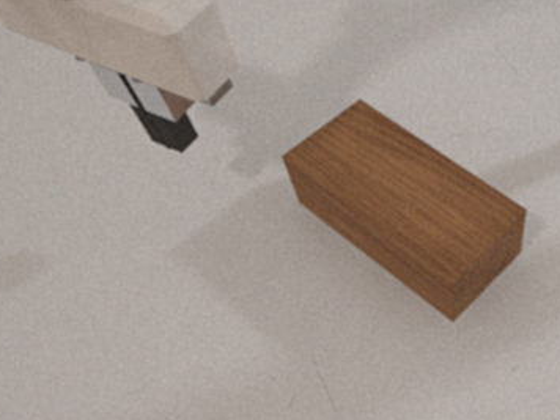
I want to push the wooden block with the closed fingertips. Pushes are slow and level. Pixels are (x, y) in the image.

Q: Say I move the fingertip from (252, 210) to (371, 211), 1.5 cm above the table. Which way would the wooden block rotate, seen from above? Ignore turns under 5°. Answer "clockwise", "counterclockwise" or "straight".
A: clockwise
